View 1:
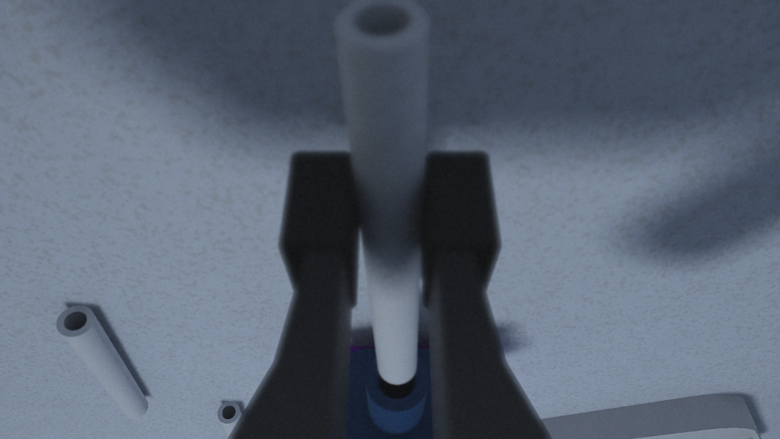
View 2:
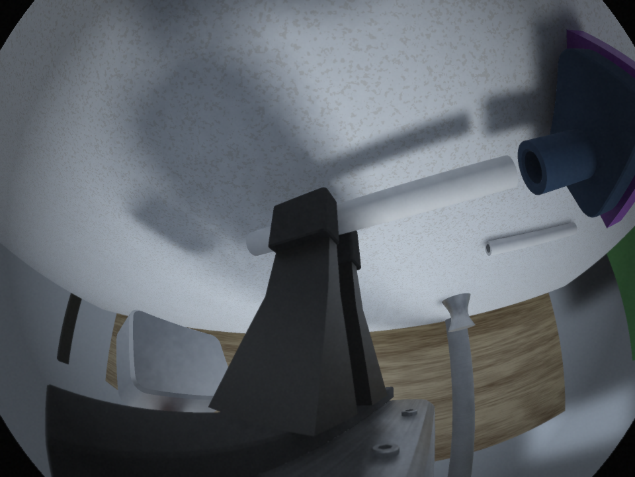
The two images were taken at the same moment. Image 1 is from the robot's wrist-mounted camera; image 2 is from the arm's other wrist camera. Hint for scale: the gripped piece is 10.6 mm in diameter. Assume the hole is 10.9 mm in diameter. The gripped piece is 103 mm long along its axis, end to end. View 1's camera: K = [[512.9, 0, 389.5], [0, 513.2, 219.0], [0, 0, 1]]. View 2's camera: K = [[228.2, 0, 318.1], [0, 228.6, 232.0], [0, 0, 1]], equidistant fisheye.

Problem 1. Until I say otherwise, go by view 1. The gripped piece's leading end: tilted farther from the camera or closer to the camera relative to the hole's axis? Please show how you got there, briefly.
If it were straight, the gripped piece would be seen about 19° from end-on
It's seen about 21° from end-on
Its tail end leans 21 - 19 = 2° farther from the camera, so its leading end points closer to the camera
=> Closer
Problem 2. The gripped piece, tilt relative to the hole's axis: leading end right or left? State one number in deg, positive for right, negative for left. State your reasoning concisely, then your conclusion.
Leading end at (397, 365)
50 mm back along its center line: (392, 268)
If it were straight, that would be at (400, 276)
The difference has a component of 7.7 px left
At about 5.19 px/mm, that's 7.7 / 5.19 = 1.5 mm
Its tail end leans asin(1.5 / 50) = 2° that way, so its leading end points right
=> +2
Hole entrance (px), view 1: (396, 378)
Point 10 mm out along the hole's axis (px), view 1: (397, 367)
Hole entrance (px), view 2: (531, 168)
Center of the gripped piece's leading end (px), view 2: (510, 171)
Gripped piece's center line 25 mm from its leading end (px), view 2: (443, 189)
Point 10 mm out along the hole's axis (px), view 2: (508, 174)
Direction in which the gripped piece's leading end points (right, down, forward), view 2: [0.87, -0.24, -0.44]
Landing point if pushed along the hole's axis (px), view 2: (529, 165)
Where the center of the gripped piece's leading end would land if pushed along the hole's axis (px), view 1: (396, 375)
